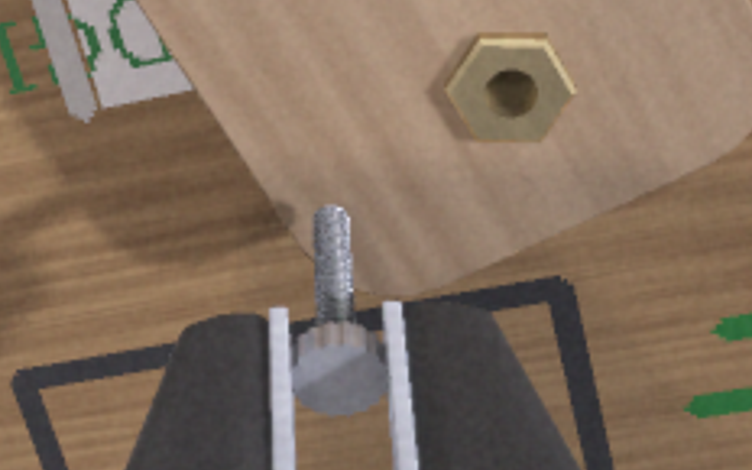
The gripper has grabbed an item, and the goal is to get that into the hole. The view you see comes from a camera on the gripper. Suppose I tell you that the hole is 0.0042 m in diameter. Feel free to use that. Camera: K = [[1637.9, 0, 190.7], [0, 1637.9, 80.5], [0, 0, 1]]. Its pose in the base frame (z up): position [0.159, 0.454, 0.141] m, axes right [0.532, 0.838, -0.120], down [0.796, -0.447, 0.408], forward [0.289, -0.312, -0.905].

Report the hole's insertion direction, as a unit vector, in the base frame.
[0.00, 0.00, -1.00]
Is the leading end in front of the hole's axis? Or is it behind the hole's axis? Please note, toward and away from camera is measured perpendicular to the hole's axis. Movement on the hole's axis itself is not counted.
behind
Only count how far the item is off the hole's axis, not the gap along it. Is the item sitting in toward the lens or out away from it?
out
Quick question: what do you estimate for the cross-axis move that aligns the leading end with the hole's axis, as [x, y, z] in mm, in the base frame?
[-1.8, 17.3, 0.0]
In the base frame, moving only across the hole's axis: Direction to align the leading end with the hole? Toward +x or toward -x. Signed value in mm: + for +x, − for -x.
-1.8
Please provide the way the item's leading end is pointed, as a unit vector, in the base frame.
[-0.19, 0.02, -0.98]
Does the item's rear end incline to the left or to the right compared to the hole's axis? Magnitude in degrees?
right, 4°
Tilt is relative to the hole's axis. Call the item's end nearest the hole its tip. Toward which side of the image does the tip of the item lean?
Left
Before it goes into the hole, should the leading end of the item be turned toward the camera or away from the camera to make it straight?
away
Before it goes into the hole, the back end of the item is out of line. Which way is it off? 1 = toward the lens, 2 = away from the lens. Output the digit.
2
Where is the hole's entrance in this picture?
[510, 93]
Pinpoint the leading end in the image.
[330, 218]
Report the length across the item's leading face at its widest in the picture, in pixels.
37 px
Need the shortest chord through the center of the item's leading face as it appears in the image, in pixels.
29 px
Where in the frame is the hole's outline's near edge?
[511, 69]
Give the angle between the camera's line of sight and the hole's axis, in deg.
25°
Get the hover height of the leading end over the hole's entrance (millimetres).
2.3 mm
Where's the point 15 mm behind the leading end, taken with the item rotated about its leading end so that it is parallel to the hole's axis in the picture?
[321, 318]
